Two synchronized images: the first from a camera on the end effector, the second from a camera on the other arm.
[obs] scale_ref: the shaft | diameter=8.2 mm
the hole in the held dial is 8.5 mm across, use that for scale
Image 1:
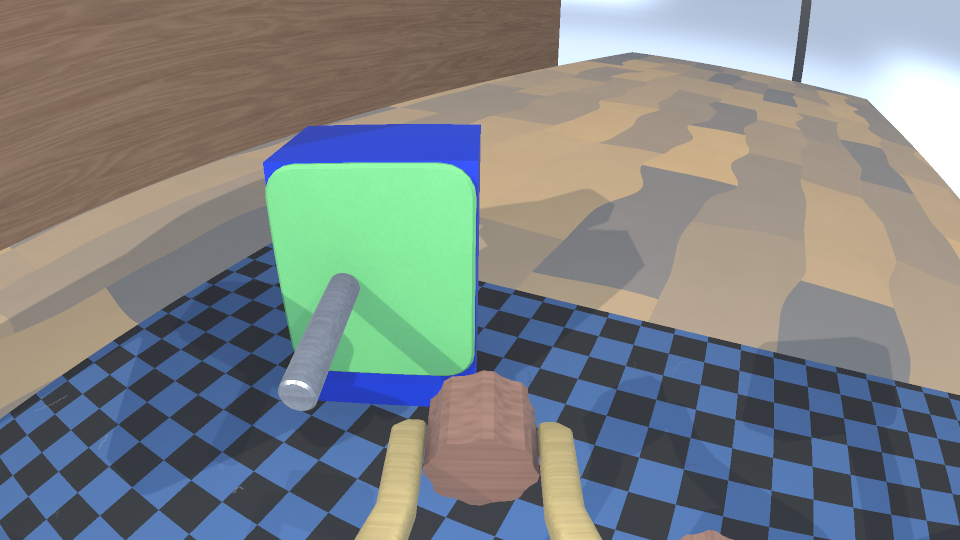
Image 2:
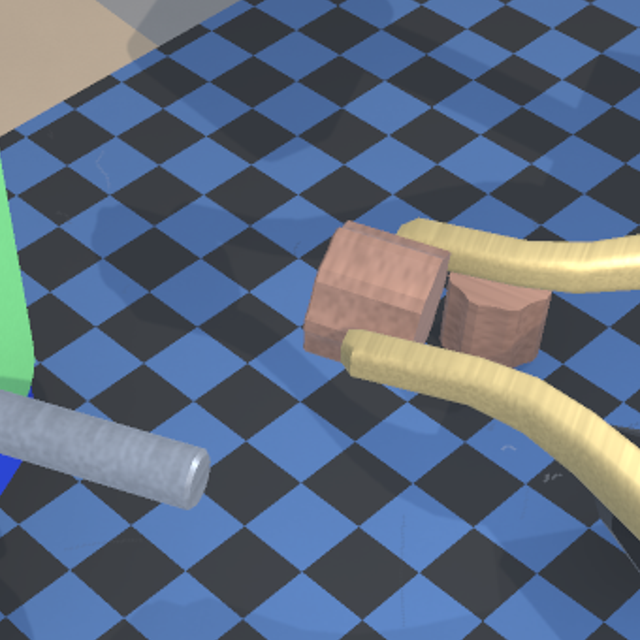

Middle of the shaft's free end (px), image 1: (296,397)
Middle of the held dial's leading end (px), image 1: (482,406)
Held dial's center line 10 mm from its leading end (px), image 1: (481,450)
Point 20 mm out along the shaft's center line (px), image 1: (265,474)
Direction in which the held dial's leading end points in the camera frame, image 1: [0.00, -0.54, 0.84]
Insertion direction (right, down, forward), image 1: [0.00, -0.48, 0.88]
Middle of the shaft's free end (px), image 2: (200,480)
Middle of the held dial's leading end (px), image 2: (325,286)
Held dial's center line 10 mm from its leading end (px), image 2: (393,307)
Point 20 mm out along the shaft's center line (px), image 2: (347,524)
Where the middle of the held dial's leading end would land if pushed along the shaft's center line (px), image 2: (298,279)
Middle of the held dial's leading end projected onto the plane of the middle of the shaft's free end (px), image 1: (482,392)

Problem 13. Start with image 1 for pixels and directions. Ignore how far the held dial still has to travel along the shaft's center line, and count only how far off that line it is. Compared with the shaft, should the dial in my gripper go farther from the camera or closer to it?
It should go farther from the camera.

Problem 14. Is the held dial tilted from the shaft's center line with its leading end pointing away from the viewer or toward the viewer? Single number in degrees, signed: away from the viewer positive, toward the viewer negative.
-4

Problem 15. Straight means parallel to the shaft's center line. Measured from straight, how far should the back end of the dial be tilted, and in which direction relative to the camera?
4°, toward the camera

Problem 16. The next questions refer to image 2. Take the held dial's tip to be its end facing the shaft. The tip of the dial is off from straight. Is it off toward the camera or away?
toward

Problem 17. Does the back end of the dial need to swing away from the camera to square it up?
No
